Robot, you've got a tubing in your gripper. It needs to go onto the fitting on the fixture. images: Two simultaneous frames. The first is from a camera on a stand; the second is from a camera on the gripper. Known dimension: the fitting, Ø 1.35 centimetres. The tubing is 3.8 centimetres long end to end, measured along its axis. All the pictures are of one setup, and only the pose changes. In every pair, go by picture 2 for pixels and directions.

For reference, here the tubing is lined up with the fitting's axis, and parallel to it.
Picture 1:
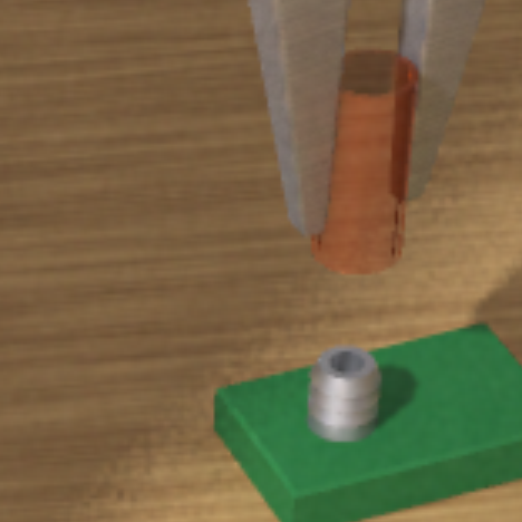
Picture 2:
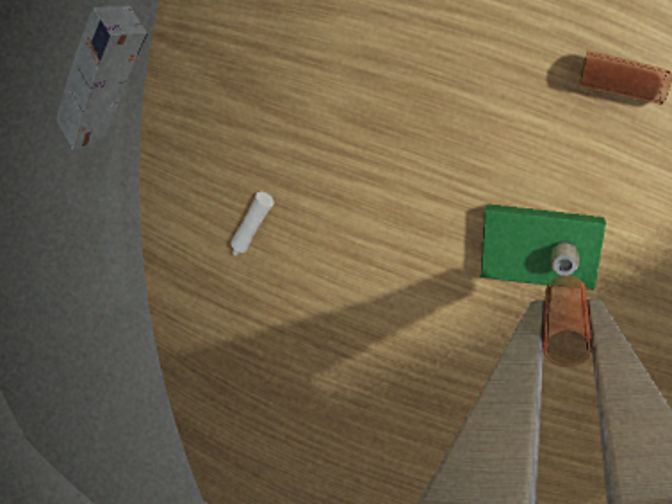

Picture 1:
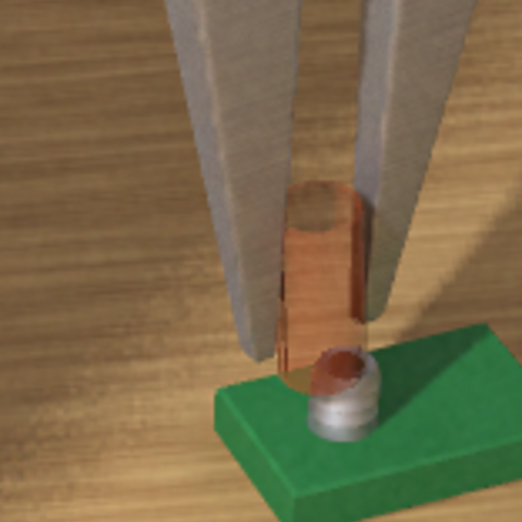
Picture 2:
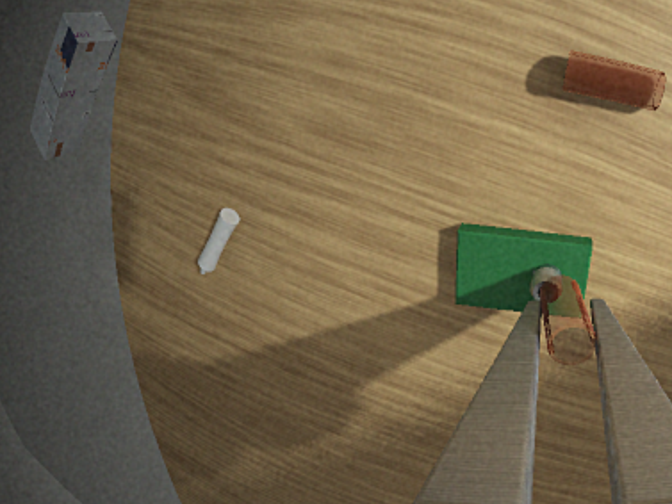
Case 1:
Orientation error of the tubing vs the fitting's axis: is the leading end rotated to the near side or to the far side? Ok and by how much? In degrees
far side, 1°
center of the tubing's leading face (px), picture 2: (559, 293)
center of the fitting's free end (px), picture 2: (545, 292)
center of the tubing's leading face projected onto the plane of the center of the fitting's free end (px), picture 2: (559, 292)
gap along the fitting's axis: 1.0 mm

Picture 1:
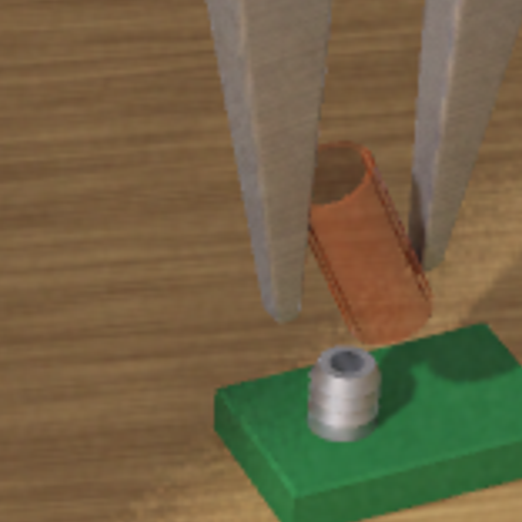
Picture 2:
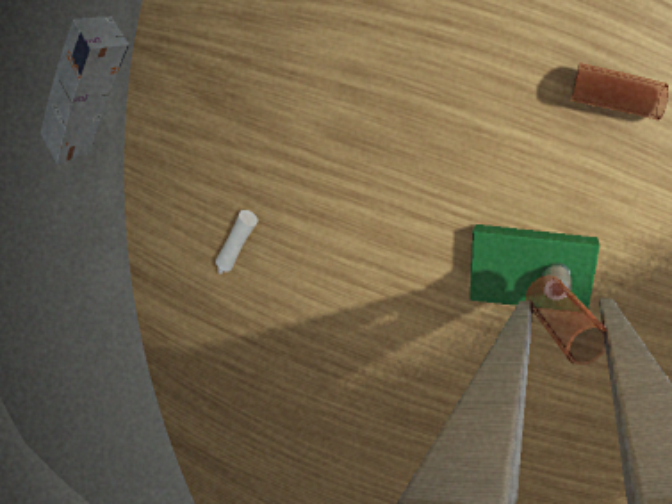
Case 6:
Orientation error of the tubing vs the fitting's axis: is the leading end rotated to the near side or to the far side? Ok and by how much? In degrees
near side, 1°
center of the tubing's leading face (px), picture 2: (544, 293)
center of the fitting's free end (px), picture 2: (556, 289)
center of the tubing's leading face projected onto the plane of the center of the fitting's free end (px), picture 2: (545, 277)
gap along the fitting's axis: 14.0 mm

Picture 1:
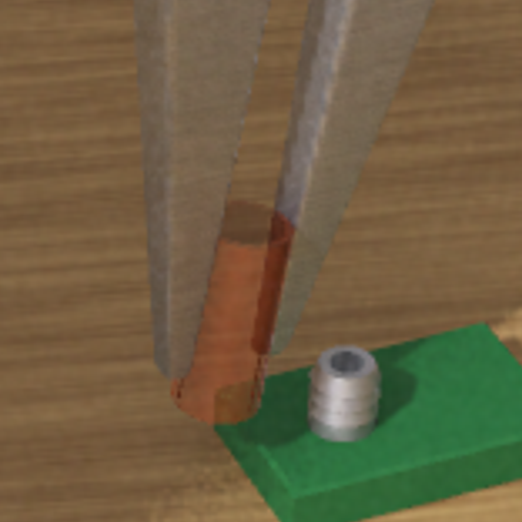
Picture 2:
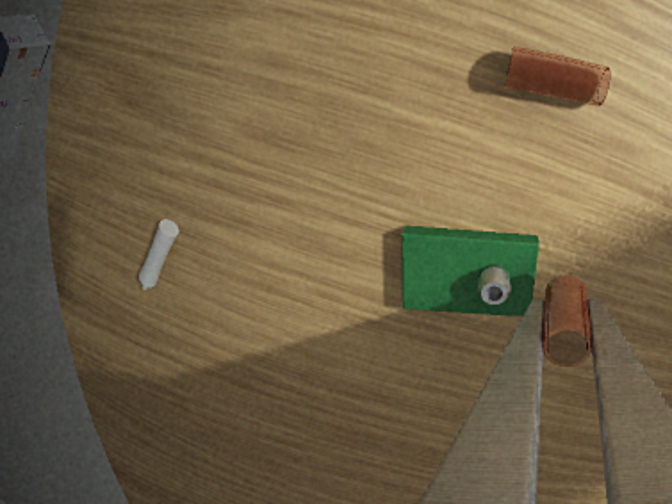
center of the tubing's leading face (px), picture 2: (565, 292)
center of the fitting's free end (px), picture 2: (494, 293)
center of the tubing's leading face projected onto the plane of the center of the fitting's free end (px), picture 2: (565, 290)
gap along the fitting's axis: 1.5 mm
